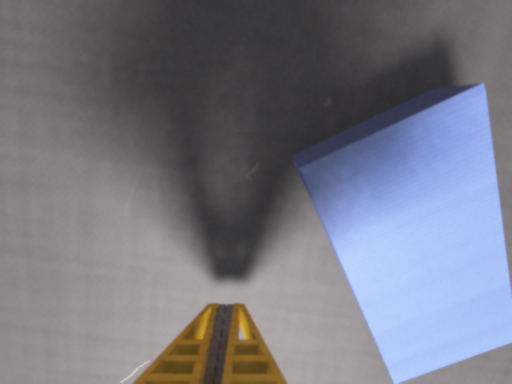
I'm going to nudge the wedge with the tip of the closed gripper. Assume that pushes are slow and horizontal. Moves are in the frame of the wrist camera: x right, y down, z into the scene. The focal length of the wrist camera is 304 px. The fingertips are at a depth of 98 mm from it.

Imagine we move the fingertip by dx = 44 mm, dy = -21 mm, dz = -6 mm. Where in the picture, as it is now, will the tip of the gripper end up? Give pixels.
[368, 250]

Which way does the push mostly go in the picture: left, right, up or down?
right

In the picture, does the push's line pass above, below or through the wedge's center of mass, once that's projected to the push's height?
Through it

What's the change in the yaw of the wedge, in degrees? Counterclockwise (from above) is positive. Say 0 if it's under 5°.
0
